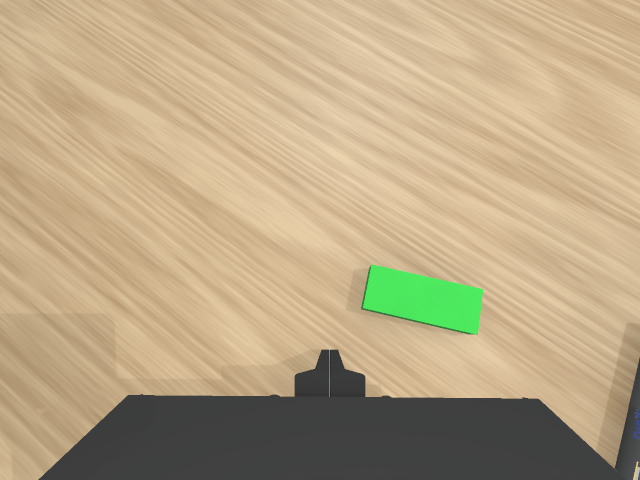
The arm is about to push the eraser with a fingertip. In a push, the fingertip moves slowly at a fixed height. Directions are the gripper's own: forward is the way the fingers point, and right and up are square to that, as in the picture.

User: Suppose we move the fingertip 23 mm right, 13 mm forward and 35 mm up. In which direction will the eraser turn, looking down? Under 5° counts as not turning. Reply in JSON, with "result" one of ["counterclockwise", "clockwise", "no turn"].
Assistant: {"result": "clockwise"}

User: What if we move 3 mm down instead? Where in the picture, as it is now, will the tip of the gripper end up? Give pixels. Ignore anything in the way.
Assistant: (329, 368)

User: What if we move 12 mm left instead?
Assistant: (305, 362)

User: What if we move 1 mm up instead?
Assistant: (329, 359)
